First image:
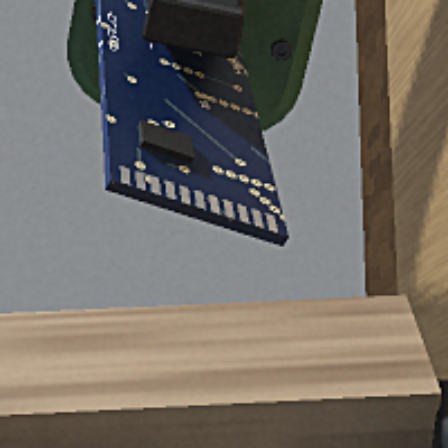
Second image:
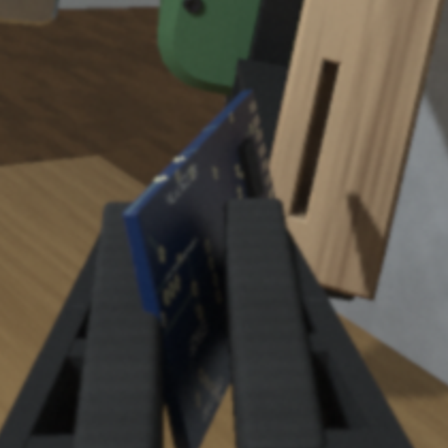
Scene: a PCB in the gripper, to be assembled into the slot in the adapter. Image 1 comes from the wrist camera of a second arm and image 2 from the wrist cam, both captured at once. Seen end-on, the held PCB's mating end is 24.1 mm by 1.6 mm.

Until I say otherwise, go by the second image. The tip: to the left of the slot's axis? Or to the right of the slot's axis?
Left
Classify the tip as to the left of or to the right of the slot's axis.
Left
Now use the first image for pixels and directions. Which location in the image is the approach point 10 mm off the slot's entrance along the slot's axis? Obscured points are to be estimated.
x=194, y=283
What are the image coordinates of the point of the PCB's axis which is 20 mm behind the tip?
x=185, y=128
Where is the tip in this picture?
x=199, y=215
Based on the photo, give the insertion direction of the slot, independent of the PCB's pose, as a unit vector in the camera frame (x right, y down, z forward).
[0.06, 0.53, -0.84]
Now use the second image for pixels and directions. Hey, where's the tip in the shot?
x=265, y=175
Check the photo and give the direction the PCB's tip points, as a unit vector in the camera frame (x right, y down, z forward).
[0.26, -0.10, 0.96]
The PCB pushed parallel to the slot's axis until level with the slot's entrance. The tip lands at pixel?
x=287, y=142
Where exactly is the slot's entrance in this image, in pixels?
x=314, y=141
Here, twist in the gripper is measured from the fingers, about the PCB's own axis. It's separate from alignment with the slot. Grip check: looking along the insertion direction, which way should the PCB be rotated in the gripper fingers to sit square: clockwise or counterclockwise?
Clockwise
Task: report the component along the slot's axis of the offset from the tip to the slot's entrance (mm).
18.3
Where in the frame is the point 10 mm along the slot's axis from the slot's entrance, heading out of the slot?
x=304, y=158
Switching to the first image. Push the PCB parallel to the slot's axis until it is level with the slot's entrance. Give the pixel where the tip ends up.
x=214, y=313
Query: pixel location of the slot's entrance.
x=202, y=340
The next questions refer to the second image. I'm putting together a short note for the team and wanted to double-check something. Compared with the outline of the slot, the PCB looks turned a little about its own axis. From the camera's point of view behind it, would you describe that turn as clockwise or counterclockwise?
Counterclockwise
